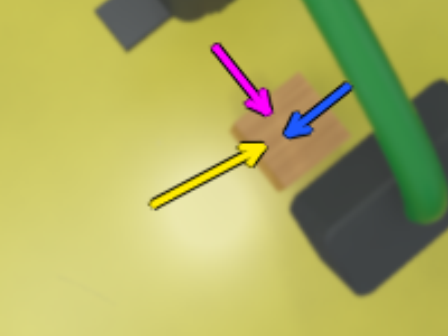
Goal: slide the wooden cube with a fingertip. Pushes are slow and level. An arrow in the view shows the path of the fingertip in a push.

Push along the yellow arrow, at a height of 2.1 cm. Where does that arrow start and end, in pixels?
From (153, 204) to (261, 147)

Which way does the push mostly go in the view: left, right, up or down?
right

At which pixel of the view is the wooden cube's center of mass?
(288, 133)

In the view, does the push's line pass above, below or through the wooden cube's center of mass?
Through it

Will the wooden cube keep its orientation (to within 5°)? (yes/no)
yes
